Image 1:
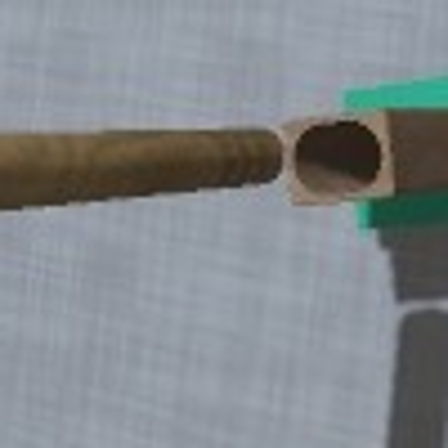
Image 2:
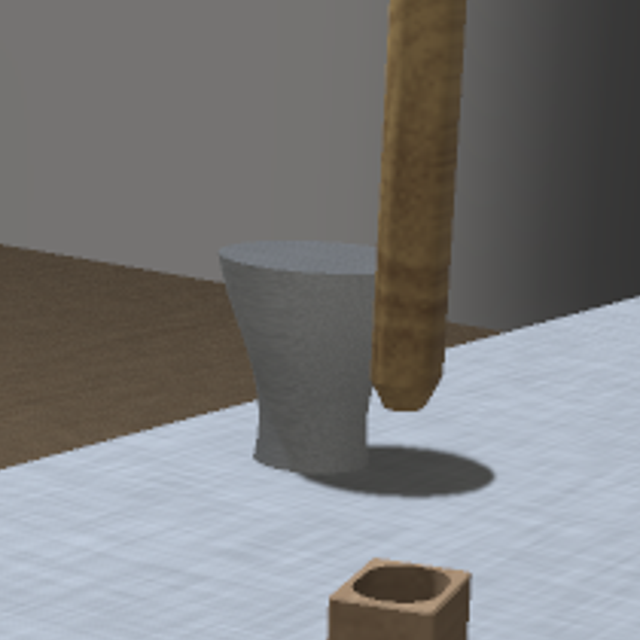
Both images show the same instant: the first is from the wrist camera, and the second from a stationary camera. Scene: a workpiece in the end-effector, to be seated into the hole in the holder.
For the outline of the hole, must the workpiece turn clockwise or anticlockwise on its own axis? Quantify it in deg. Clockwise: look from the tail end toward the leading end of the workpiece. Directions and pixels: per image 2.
0.0°

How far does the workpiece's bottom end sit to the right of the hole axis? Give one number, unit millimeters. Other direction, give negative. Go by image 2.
-1

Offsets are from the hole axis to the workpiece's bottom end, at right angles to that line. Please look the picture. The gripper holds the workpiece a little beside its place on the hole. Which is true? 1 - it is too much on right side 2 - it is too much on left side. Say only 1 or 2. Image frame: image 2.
2

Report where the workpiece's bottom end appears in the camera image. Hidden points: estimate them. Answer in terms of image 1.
[260, 157]

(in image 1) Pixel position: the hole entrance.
[336, 158]

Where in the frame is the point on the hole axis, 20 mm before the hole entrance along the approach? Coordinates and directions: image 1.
[279, 162]

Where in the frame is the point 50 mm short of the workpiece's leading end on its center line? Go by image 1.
[40, 170]

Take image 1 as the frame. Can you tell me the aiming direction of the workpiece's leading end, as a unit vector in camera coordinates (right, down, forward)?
[0.38, -0.01, 0.93]

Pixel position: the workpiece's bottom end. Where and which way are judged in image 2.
[405, 405]

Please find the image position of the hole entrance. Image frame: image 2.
[402, 583]

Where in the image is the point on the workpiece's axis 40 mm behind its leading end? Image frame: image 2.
[422, 108]

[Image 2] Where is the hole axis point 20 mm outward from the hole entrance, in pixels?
[410, 446]

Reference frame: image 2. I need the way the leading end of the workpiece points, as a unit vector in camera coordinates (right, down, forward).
[-0.06, 0.95, 0.31]

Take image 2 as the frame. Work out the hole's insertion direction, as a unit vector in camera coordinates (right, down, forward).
[-0.06, 0.95, 0.31]

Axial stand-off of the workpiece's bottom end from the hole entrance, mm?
26 mm

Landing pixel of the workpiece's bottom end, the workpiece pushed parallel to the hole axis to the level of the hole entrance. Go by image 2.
[395, 582]

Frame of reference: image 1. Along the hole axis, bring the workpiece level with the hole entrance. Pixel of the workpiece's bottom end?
[336, 152]

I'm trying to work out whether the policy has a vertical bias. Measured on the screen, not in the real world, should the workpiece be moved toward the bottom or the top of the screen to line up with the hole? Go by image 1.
Bottom

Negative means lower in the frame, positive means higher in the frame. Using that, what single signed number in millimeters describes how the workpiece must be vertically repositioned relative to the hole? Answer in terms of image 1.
-1 mm
